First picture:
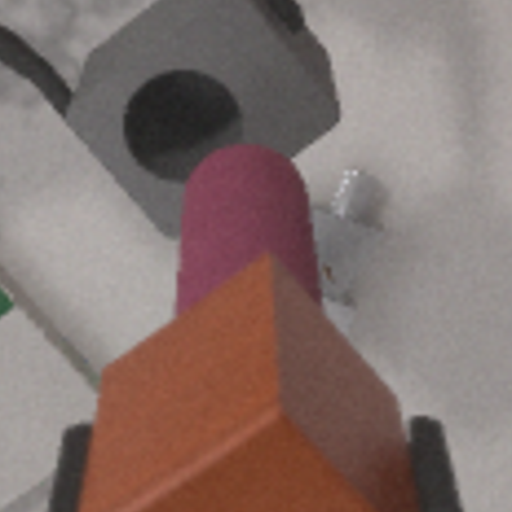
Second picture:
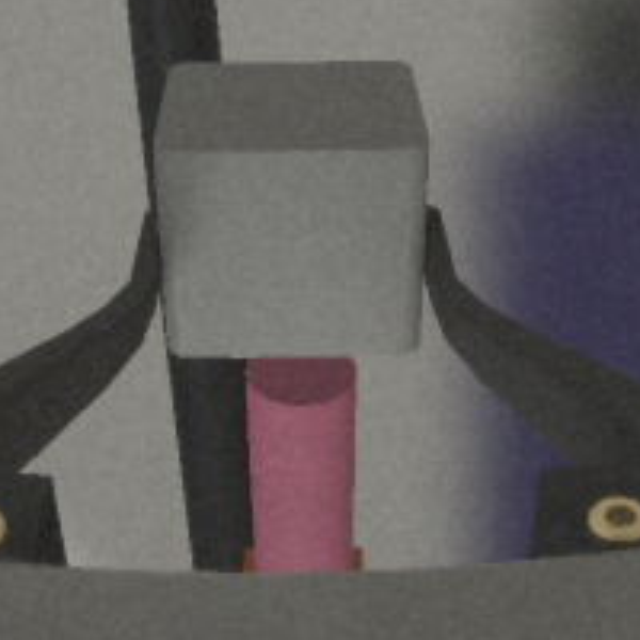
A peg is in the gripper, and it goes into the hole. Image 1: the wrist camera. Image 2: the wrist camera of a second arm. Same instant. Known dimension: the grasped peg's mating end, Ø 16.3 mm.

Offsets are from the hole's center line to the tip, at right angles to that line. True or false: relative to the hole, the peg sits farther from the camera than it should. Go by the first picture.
True
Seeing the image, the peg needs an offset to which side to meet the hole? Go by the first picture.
The left
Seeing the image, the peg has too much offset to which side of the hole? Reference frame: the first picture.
The right
